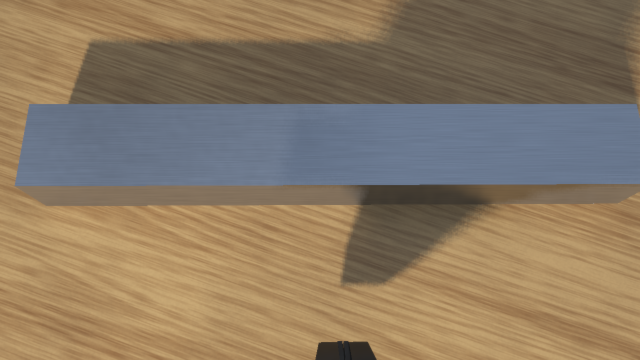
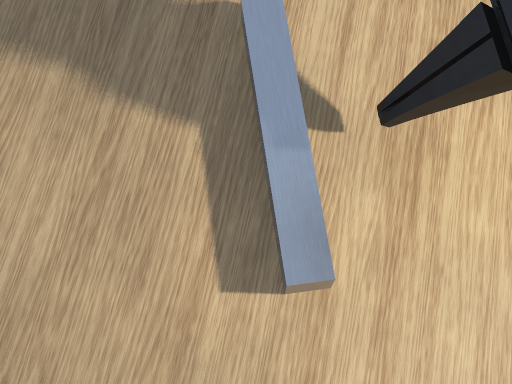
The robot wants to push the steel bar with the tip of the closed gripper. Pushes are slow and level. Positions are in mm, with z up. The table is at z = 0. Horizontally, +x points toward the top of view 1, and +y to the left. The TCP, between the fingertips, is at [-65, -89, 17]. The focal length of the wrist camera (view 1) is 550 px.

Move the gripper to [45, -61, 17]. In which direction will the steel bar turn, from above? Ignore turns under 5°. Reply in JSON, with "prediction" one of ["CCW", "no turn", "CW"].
{"prediction": "CW"}

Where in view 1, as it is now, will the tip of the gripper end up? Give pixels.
[256, 19]

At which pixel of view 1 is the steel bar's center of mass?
[336, 155]

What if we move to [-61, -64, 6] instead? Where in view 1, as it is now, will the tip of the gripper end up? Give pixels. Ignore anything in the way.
[256, 337]

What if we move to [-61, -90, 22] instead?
[343, 332]
